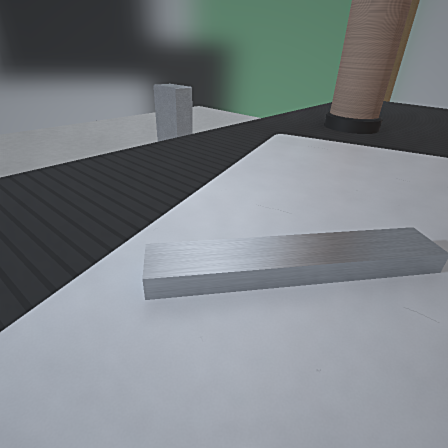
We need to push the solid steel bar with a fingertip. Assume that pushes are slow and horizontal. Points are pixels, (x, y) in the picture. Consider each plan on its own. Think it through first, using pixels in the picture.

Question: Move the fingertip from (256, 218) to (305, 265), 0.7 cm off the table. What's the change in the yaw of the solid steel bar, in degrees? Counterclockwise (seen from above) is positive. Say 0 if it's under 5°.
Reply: Center of mass: (297, 258)
Looking along the push, its line passes 0.1 cm left of the center of mass.
That leaves almost no lever to turn it.
Answer: 0

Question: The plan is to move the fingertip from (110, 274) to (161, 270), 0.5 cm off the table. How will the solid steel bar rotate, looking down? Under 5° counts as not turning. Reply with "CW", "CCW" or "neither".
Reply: Center of mass: (297, 258)
Looking along the push, its line passes 0.1 cm left of the center of mass.
That leaves almost no lever to turn it.
Answer: neither
